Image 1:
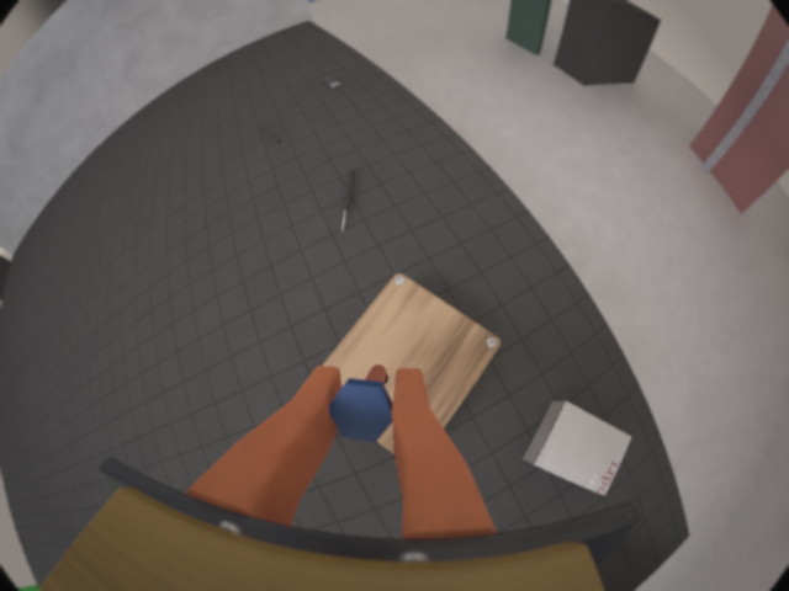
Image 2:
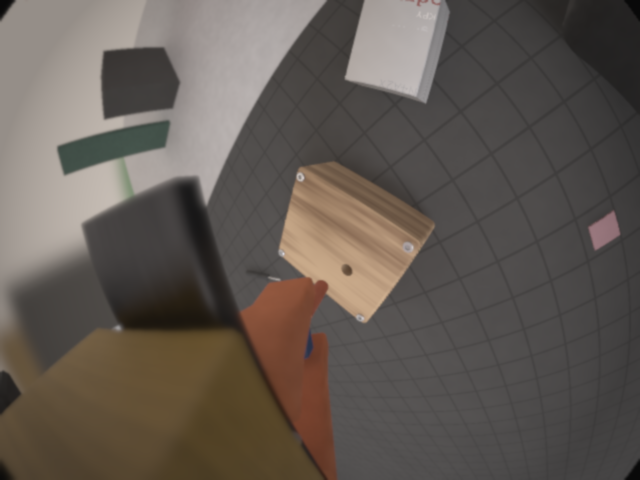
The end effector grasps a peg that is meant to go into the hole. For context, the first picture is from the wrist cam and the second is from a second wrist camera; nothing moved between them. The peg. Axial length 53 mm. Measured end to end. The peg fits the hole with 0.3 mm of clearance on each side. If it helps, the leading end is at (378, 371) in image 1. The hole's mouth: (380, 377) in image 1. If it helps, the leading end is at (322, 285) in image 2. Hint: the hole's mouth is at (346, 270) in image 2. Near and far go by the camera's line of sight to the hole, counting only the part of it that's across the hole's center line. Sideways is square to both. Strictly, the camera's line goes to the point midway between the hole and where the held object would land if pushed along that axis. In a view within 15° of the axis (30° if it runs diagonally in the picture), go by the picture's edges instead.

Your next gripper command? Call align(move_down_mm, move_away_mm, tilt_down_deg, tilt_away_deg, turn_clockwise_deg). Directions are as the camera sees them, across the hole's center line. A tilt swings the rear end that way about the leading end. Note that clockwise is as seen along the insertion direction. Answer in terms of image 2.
align(2.1, 0.2, -11, 18, 0)
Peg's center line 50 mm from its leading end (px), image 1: (361, 410)
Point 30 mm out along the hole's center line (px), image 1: (373, 372)
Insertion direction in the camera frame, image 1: [0.08, 0.35, 0.93]
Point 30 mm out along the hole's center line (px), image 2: (318, 292)
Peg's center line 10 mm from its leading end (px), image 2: (317, 293)
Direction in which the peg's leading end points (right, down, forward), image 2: [0.30, -0.30, 0.90]
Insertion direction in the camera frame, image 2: [0.61, -0.34, 0.71]
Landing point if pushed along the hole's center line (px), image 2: (345, 267)
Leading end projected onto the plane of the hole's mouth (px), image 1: (384, 376)
